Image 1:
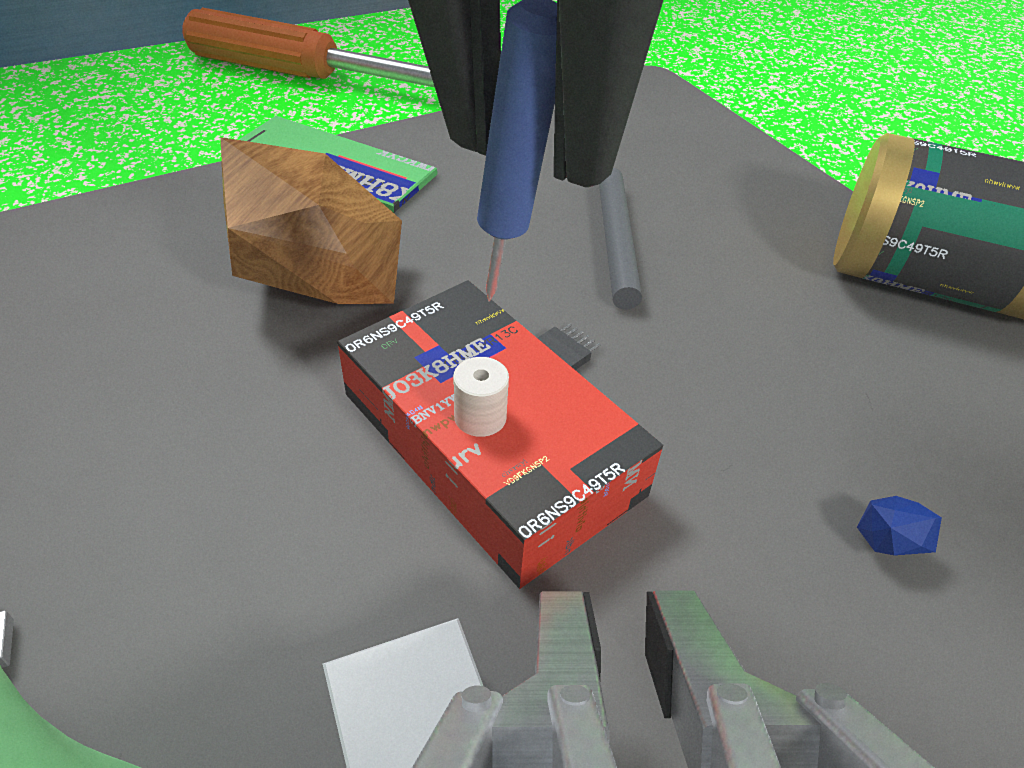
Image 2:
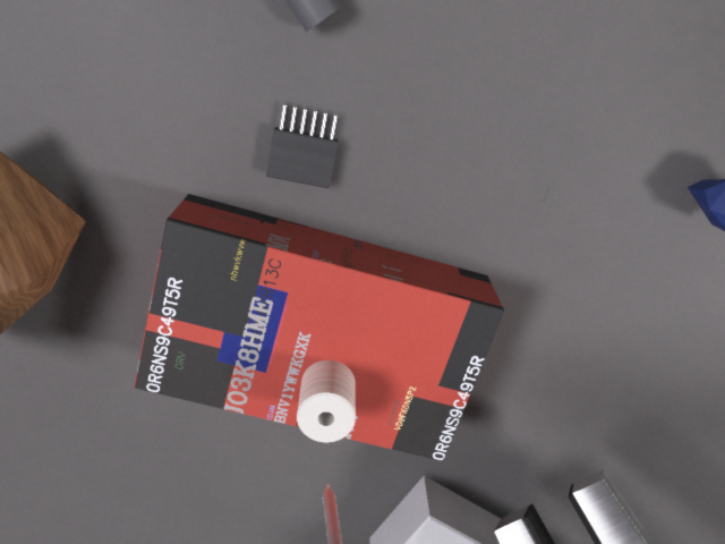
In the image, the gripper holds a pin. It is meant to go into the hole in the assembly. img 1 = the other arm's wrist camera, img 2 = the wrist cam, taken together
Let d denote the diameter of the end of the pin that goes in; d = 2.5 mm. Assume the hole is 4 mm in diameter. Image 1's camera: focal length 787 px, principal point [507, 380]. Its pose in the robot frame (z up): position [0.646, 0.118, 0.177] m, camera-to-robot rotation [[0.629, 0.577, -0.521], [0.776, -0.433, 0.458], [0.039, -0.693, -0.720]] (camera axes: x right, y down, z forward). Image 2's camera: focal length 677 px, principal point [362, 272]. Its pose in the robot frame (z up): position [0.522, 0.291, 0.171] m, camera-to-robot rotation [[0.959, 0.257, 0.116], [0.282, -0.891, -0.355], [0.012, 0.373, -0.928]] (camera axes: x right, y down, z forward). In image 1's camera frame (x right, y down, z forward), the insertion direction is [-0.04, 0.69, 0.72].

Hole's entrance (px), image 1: [481, 375]
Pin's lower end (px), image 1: [489, 300]
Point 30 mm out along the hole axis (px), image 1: [483, 279]
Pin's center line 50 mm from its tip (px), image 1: [524, 98]
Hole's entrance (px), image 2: [326, 418]
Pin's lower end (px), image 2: [327, 484]
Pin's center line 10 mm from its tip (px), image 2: [332, 519]
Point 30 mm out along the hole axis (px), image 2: [320, 509]
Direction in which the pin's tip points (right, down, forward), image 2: [-0.14, -0.37, 0.92]
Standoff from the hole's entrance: 0.024 m
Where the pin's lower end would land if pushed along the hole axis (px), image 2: [330, 415]
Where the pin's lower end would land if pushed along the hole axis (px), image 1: [486, 375]

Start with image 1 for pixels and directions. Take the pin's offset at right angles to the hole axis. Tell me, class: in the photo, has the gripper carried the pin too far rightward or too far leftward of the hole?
It has carried it too far rightward.

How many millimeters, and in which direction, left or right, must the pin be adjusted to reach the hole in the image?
1 mm, left

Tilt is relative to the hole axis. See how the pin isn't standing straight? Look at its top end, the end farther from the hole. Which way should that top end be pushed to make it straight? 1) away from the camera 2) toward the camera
1

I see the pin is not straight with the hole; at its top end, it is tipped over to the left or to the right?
It is tipped to the right.

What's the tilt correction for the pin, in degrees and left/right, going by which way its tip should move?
6.1° right

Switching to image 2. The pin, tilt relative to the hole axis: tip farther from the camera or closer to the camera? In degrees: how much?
Farther, 0.7°

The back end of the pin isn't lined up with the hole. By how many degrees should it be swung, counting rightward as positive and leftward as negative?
-7.2°

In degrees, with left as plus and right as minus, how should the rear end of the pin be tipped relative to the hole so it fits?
+7.2°
